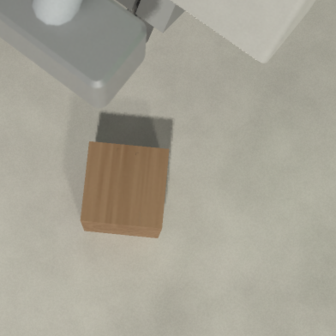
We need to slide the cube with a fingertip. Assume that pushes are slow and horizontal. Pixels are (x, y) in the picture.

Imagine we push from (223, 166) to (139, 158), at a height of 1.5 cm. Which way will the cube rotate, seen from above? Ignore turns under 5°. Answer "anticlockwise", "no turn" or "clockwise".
anticlockwise
